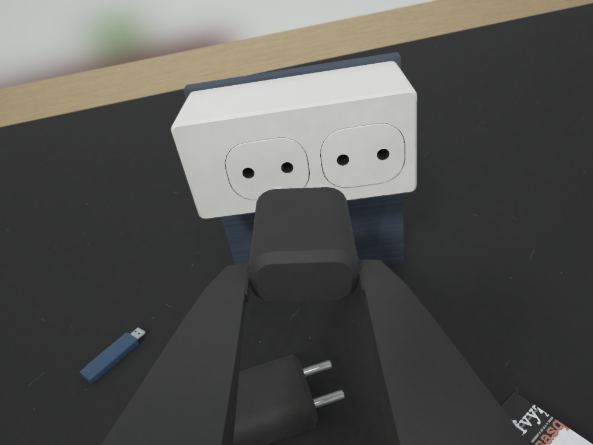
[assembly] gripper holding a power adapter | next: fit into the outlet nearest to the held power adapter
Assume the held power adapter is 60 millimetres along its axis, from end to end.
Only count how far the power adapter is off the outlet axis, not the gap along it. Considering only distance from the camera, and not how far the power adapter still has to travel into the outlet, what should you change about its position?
Move it farther from the camera
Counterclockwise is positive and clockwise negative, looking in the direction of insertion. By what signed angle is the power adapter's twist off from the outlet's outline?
-6.4°
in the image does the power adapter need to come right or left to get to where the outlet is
left
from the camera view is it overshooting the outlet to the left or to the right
to the right
